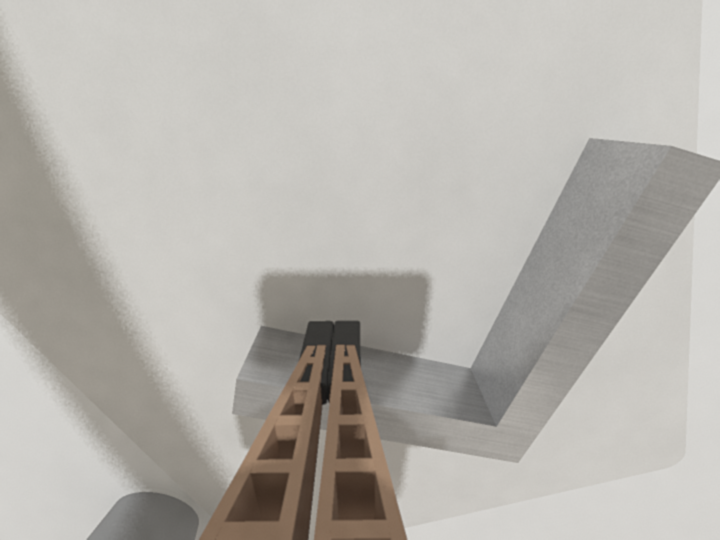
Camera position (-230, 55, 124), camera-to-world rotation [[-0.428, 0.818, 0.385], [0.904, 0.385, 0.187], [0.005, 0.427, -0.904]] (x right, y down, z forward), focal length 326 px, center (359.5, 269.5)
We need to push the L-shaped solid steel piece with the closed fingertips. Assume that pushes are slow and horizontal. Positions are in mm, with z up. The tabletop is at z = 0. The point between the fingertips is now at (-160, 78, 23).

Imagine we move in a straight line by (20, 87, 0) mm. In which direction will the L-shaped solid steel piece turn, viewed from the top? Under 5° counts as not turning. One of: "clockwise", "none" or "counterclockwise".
counterclockwise
